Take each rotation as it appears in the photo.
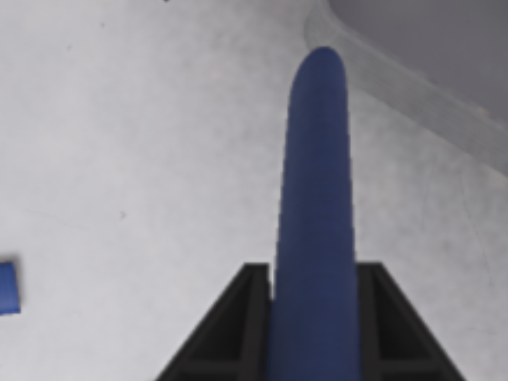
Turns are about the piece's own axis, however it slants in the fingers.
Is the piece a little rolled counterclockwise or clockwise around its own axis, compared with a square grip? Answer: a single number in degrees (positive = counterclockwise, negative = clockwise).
-9
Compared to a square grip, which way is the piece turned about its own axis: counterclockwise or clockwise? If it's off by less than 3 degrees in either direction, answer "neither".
clockwise
